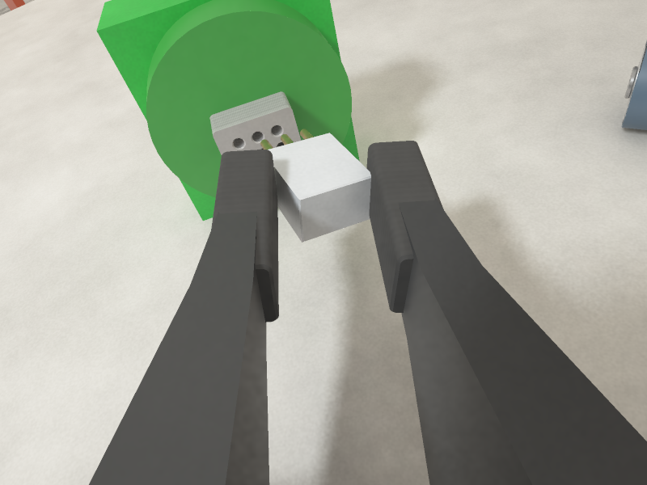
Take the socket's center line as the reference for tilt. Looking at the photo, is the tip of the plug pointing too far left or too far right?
It's pointing too far left.

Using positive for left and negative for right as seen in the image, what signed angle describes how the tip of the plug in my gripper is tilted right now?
11°

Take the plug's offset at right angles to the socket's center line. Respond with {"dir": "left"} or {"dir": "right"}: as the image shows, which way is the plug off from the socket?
{"dir": "right"}

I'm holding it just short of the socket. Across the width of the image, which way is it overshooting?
To the right.

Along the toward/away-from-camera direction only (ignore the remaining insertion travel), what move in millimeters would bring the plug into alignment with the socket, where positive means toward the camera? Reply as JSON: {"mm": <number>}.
{"mm": -2}

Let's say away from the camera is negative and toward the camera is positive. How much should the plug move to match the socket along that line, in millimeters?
-2 mm

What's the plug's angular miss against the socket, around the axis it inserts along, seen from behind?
11 degrees clockwise

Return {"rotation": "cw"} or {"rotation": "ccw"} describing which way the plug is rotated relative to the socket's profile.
{"rotation": "cw"}
